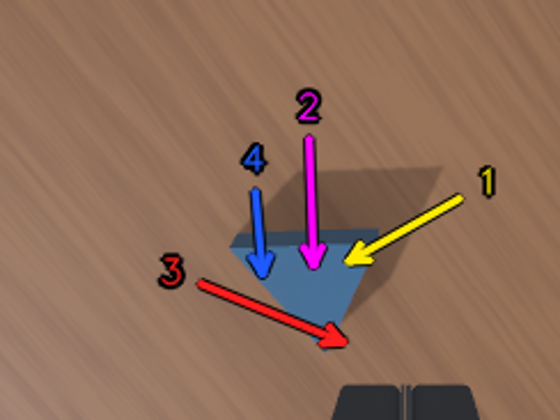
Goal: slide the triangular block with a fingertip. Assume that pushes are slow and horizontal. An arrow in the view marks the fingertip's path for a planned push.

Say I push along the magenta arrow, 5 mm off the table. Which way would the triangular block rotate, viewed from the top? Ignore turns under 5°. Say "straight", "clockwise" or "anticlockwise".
straight
